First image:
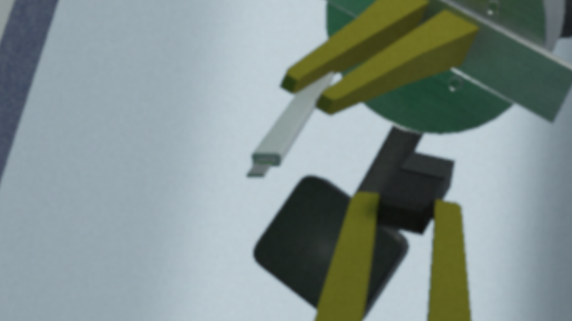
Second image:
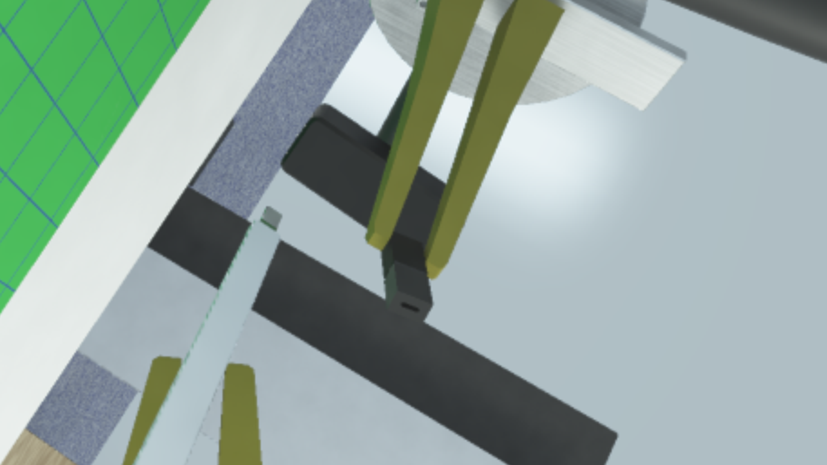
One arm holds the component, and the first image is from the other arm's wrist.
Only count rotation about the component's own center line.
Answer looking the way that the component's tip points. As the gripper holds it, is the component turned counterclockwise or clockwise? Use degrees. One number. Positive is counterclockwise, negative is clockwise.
-26
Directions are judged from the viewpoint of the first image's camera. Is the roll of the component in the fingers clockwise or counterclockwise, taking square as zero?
counterclockwise
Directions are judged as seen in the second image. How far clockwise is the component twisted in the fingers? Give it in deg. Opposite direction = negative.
+26
